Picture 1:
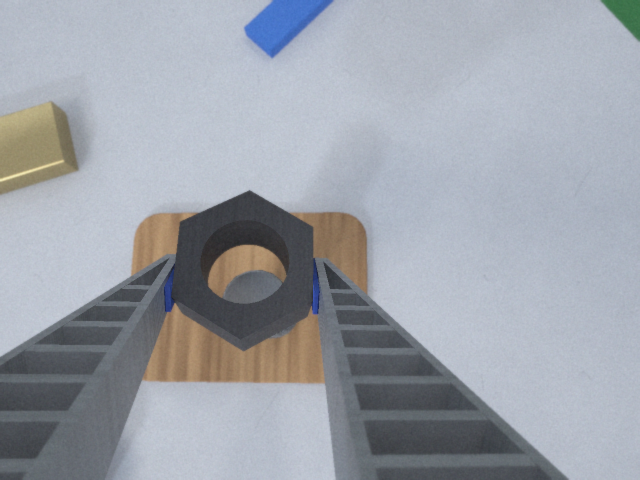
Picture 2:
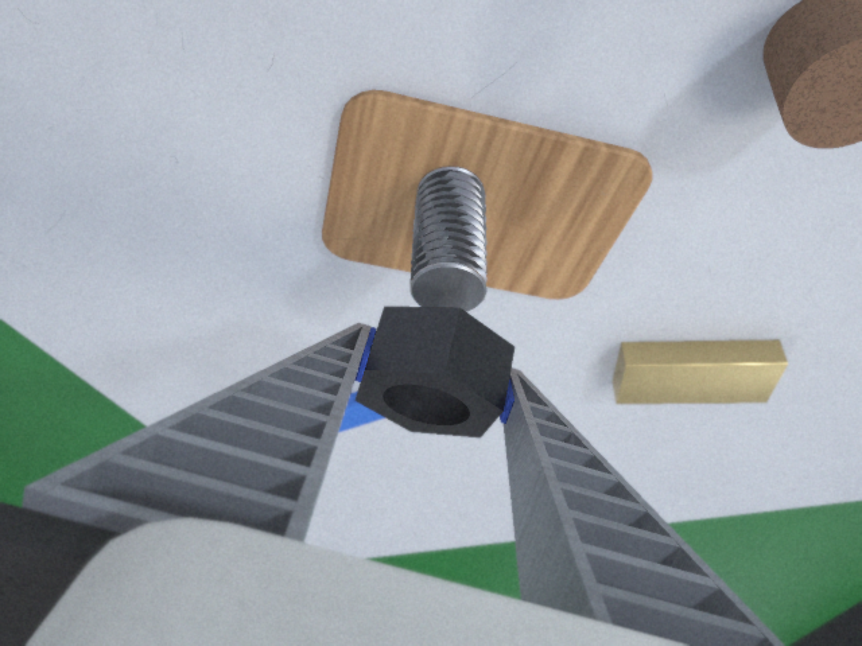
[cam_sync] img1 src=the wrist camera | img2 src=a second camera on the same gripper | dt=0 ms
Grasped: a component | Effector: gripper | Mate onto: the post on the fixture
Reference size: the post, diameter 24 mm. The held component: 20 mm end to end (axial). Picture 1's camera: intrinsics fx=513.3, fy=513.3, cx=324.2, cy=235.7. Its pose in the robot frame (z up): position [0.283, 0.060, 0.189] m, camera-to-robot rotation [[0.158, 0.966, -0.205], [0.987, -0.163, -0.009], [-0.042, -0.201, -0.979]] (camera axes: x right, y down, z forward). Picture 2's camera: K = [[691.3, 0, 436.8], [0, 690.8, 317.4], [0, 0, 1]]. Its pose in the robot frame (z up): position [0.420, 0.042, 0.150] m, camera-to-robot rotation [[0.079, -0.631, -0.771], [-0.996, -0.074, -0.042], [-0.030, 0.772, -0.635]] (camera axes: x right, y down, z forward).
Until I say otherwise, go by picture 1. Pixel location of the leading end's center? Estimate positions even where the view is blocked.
x=247, y=281

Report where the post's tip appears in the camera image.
x=254, y=302

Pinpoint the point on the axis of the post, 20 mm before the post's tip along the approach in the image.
x=243, y=298

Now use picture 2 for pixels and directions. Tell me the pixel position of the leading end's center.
x=441, y=343

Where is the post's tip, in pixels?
x=448, y=292

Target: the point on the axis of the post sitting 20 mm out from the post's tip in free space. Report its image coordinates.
x=446, y=345

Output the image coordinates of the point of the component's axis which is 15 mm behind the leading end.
x=430, y=388

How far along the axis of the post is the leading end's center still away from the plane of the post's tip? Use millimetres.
15.2 mm

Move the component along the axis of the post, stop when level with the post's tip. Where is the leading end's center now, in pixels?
x=442, y=303

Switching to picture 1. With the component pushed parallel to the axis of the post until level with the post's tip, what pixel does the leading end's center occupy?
x=256, y=286

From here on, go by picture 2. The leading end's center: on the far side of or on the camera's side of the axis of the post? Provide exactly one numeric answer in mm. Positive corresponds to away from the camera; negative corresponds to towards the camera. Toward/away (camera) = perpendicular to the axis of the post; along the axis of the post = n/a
5.6

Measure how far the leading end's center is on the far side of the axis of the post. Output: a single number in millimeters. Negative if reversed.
5.6

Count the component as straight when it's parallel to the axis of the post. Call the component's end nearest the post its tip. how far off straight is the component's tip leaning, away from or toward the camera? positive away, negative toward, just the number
-8°

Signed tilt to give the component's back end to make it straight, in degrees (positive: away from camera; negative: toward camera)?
-8°

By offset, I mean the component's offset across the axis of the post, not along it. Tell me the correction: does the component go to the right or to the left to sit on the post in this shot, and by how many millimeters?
To the right, 1.6 millimeters

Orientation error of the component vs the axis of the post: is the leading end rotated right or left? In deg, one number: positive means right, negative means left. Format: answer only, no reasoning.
10

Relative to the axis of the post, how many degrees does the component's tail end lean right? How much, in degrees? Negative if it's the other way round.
-10

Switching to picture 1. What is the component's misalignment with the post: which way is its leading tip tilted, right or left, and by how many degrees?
Left, 8 degrees
